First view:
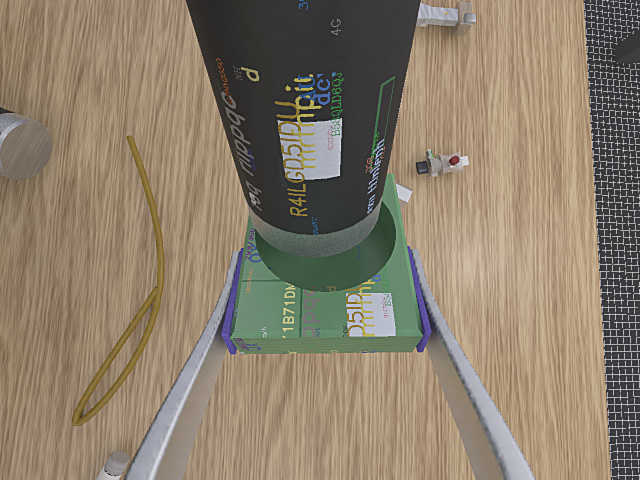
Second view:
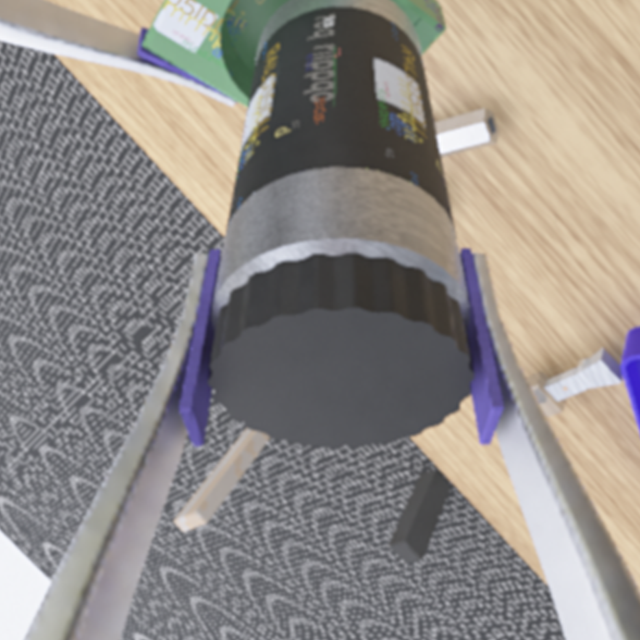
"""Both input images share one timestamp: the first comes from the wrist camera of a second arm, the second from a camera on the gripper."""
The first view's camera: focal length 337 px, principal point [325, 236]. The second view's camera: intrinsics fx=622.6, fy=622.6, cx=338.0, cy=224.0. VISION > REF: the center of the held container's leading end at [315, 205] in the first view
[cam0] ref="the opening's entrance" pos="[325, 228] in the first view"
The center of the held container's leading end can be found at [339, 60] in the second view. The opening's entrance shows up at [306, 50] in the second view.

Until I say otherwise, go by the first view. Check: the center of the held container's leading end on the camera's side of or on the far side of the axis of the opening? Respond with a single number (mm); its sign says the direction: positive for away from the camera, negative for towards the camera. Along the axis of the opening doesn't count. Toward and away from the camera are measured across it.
+10.1
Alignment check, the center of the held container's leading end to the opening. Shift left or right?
Right
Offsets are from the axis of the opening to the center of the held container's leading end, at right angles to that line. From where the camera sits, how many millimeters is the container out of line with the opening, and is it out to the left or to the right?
3.8 mm, to the left
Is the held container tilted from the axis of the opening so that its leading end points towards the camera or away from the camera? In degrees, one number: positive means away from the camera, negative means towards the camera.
0
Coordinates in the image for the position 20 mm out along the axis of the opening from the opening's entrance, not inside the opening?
[325, 193]
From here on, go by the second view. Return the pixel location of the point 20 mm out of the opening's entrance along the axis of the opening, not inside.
[304, 84]
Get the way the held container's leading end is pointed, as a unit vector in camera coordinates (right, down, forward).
[0.00, -0.71, 0.71]
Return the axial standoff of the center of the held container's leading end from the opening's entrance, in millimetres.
1.9 mm
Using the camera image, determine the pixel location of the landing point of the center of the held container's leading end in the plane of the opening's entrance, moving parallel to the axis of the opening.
[339, 57]
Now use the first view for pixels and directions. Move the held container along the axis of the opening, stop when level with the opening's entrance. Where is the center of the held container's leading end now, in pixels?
[315, 208]
